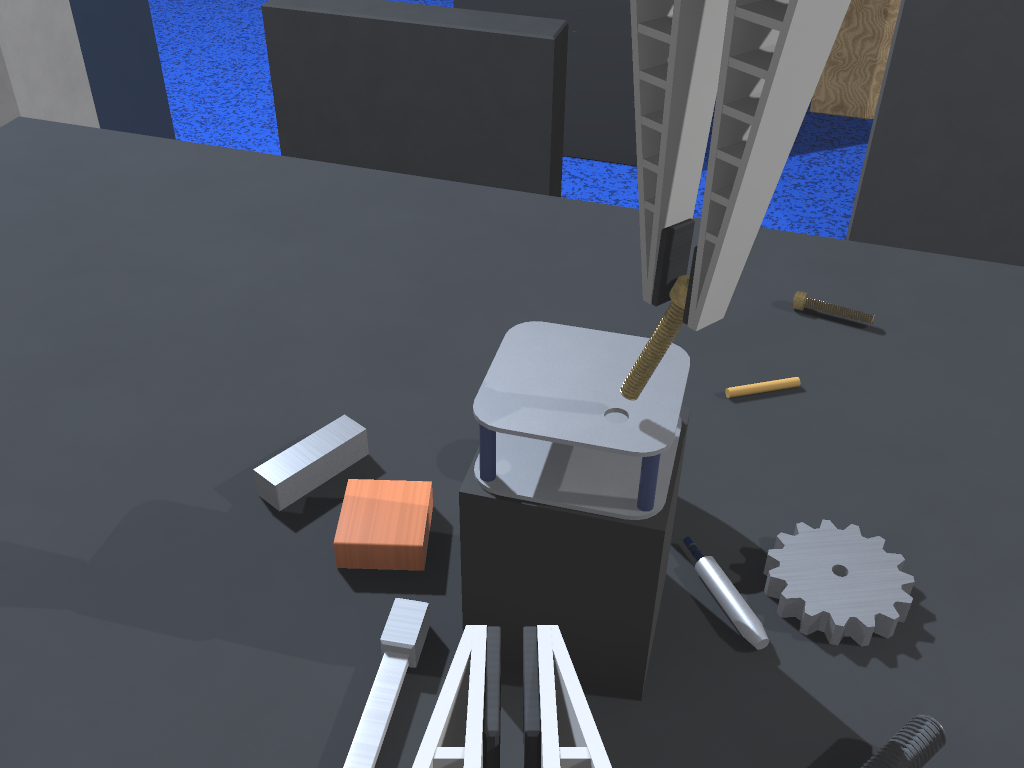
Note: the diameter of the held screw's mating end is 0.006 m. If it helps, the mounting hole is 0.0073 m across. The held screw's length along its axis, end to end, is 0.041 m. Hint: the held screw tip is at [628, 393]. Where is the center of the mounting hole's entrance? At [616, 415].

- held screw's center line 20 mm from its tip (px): [659, 342]
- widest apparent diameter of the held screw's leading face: 20 px
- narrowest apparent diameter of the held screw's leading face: 11 px
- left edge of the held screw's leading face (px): [619, 390]
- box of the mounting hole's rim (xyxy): [604, 407, 629, 423]
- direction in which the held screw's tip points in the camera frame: [-0.36, 0.72, 0.60]
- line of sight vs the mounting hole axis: 51 degrees
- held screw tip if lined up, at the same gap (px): [618, 398]
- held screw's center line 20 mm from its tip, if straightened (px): [634, 337]
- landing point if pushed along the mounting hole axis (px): [626, 411]
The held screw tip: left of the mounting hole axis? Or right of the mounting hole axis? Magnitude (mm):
3 mm right
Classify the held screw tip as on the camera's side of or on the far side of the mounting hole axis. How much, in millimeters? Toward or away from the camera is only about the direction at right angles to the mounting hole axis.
2 mm to the far side
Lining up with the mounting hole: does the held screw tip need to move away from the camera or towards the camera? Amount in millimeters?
2 mm towards
